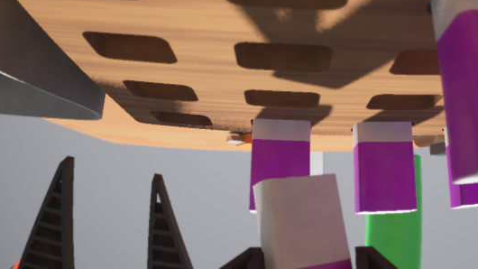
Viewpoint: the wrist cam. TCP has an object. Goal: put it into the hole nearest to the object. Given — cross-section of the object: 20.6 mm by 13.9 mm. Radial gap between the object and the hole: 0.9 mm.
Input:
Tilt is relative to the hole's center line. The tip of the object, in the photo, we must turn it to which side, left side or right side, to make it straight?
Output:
right
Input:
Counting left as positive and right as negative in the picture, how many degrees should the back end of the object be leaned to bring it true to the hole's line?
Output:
9°
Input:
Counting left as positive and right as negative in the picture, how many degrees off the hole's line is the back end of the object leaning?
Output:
-9°
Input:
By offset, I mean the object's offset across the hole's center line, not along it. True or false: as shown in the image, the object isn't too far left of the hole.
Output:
True
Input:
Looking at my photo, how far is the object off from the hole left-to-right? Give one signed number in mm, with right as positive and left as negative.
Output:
+4 mm
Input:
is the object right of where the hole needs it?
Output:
yes
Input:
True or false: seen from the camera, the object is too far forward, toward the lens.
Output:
True
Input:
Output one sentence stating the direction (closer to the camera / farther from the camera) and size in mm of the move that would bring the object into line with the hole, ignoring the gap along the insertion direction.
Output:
Move it 4 mm farther from the camera.
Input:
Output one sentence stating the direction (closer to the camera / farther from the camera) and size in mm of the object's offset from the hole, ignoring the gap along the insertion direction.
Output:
The object is 4 mm closer to the camera.
